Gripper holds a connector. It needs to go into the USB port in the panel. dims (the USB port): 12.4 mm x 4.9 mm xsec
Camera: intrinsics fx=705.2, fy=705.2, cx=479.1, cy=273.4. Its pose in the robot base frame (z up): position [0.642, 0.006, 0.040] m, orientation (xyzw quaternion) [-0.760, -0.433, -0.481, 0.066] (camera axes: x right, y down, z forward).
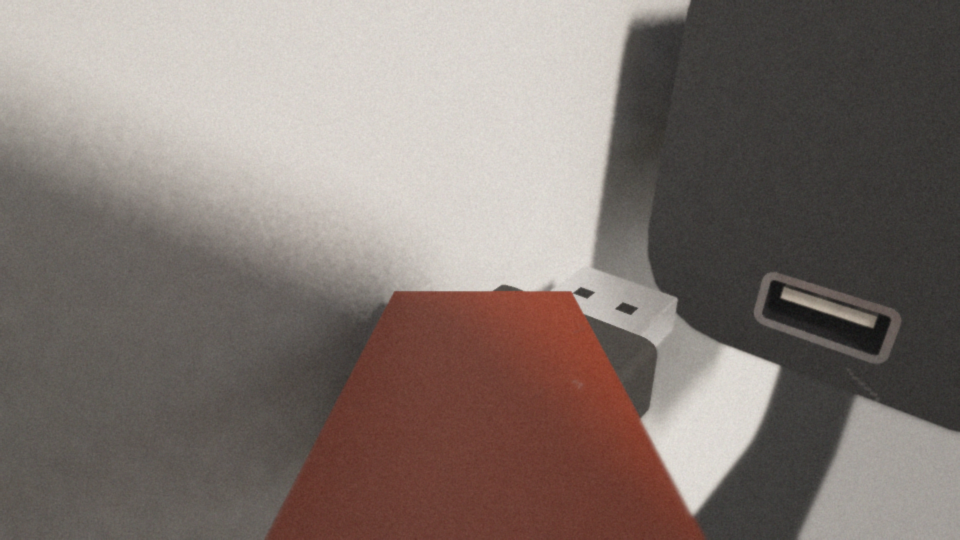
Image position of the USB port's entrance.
x=823, y=316
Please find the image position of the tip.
x=627, y=296
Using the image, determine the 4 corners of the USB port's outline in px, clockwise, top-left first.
x=771, y=278, x=892, y=317, x=878, y=357, x=760, y=316
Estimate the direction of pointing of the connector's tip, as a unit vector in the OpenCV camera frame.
[0.62, -0.39, 0.68]
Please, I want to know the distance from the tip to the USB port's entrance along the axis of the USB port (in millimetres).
8.0 mm
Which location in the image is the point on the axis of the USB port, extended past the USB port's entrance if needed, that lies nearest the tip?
x=802, y=345
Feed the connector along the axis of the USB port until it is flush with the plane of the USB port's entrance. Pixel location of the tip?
x=657, y=274
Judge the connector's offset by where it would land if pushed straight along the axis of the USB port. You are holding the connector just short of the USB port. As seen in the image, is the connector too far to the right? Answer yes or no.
No
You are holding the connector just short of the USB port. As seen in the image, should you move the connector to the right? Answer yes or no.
Yes
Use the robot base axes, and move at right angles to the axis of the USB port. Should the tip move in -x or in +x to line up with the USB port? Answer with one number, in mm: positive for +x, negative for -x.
-1.6
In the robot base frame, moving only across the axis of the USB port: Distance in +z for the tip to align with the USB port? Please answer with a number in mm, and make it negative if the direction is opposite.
+19.2
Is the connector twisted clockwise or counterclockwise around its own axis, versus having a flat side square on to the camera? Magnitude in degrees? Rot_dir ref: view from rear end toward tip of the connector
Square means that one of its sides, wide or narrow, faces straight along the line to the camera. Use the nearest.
counterclockwise, 35 degrees
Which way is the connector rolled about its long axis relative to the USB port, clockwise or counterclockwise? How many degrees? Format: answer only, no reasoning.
counterclockwise, 1 degree
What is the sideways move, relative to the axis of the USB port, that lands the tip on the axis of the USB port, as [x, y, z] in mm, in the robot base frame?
[-1.6, 0.6, 19.2]
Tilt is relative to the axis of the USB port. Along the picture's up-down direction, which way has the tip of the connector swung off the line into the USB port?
Upward
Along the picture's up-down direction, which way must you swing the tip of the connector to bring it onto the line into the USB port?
Downward
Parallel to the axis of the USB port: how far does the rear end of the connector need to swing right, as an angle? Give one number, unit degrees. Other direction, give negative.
+1
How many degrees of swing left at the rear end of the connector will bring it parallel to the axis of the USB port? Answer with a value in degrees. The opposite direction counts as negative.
-1
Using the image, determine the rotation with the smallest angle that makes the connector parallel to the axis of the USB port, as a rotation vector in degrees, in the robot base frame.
[0, 0, -5]
